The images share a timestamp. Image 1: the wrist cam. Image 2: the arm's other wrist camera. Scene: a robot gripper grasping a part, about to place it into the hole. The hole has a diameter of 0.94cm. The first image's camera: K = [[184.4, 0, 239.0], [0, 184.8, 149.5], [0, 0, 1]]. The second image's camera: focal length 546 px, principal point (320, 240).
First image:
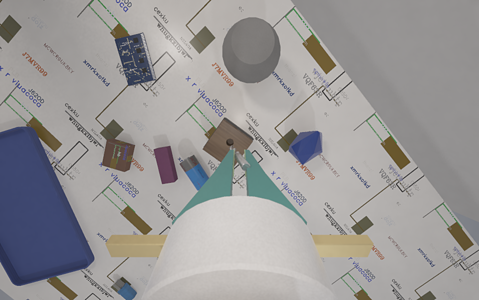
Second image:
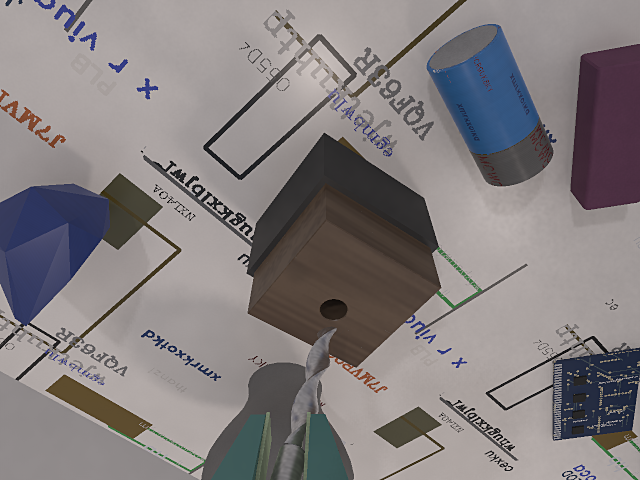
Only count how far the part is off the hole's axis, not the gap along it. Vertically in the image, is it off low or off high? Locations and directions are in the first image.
Low

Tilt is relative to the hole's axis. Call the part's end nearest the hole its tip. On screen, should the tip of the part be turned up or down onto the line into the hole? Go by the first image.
down

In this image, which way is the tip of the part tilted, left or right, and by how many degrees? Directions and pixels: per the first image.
Left, 10.8 degrees

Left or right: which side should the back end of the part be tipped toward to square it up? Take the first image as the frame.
Left

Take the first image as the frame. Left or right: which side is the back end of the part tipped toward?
Right

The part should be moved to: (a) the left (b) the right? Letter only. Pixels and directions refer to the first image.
a

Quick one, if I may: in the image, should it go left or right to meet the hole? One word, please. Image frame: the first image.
left
